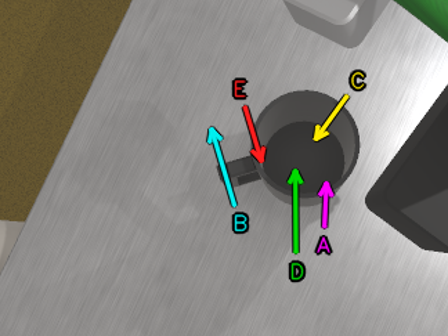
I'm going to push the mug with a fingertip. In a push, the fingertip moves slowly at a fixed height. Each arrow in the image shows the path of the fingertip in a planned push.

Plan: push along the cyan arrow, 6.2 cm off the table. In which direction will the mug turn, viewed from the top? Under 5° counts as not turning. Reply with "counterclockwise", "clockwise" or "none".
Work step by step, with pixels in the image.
The push goes from [234, 204] to [211, 129].
In the image, it goes mostly up.
The center of mass is at [296, 157].
The push's line passes left of the center of mass.
Pushing up, left of the center of mass, turns it clockwise.
Answer: clockwise
